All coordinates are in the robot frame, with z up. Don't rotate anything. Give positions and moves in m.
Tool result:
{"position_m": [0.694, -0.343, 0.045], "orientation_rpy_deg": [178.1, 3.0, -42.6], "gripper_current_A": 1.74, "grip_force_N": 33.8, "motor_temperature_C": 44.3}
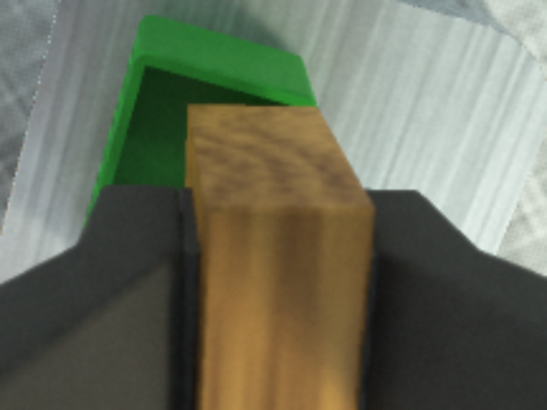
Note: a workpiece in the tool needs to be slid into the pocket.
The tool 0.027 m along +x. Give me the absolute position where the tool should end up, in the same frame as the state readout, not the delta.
[0.721, -0.343, 0.045]
